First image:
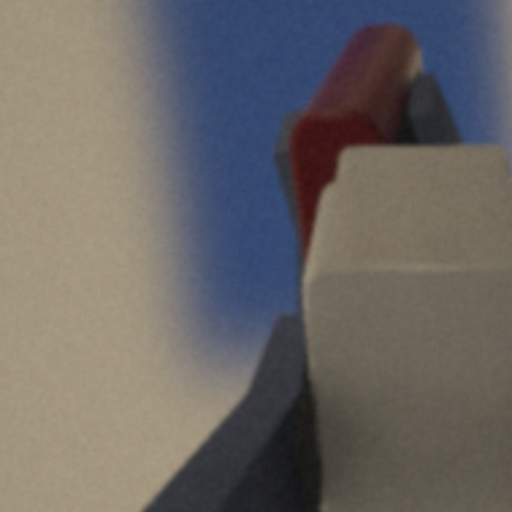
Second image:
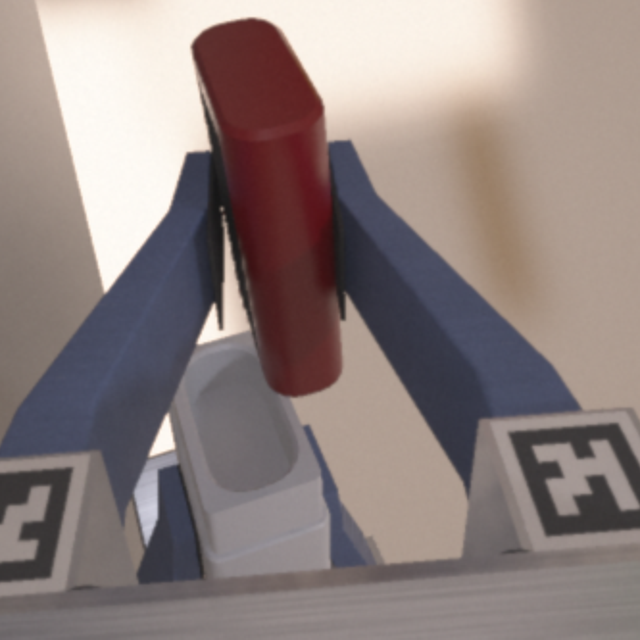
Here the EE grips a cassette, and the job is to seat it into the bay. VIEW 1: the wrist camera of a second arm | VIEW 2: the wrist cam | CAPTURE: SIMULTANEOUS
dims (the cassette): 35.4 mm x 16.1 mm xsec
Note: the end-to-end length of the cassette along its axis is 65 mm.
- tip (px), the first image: x=344, y=215
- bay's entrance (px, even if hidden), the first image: x=426, y=279
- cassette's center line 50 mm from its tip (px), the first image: x=380, y=125
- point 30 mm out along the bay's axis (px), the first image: x=427, y=197
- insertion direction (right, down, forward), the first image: [0.00, 0.54, -0.84]
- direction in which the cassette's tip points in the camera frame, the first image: [-0.08, 0.49, -0.87]
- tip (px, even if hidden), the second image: x=288, y=328
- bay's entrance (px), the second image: x=236, y=410
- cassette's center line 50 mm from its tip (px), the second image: x=262, y=142
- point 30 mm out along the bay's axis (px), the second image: x=224, y=311
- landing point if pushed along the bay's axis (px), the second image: x=291, y=383
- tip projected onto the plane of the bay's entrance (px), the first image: x=336, y=264
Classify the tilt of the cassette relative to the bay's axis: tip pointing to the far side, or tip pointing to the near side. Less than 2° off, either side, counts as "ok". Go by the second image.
far side
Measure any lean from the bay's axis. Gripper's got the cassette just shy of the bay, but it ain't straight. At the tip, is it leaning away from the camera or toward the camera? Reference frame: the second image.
Away
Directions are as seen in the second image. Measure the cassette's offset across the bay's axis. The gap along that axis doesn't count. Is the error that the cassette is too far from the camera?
Yes
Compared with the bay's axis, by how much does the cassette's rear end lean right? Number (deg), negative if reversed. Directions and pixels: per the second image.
-3.4
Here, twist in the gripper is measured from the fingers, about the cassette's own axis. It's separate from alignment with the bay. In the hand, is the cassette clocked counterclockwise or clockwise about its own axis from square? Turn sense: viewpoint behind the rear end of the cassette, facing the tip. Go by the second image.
counterclockwise
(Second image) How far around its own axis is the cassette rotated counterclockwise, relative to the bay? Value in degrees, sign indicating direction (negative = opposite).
-3.5
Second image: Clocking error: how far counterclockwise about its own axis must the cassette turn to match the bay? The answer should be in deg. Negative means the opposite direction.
+3.5
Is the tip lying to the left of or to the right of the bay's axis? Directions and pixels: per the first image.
left
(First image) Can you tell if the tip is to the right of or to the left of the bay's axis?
left
